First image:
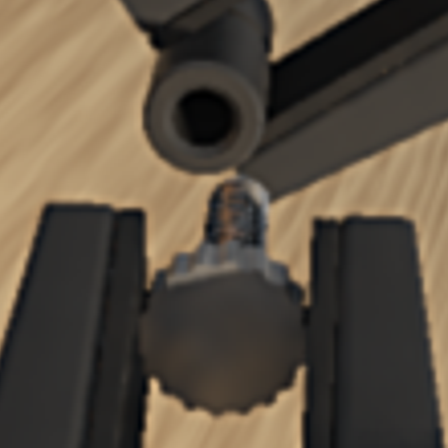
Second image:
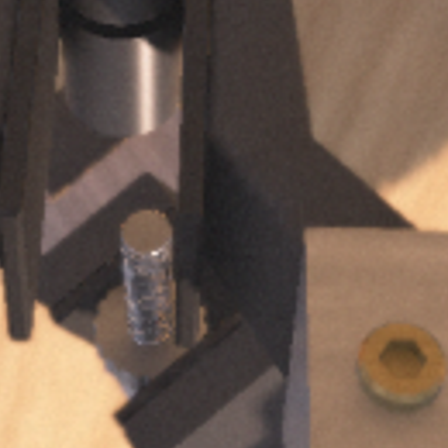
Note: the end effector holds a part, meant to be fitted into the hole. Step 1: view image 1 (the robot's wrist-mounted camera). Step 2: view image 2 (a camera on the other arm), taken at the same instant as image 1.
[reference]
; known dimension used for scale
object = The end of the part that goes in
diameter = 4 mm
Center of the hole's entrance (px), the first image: (202, 121)
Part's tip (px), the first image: (238, 204)
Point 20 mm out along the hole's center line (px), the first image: (181, 232)
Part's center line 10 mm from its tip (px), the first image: (231, 272)
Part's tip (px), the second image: (145, 231)
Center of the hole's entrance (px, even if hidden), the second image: (123, 88)
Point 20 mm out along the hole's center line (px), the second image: (126, 227)
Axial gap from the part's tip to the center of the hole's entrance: 15 mm
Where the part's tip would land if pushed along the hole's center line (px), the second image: (145, 123)
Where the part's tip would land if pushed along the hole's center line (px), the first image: (249, 120)

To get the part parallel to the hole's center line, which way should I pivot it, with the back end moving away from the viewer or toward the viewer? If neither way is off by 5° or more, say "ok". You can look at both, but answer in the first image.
ok

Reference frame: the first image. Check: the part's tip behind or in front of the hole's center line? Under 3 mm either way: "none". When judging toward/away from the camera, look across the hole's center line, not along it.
none

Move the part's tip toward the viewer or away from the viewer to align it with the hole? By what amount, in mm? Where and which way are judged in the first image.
1 mm away

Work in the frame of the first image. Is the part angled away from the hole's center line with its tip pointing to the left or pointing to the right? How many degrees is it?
0°

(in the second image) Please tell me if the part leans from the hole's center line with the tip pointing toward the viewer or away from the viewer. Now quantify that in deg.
1° toward
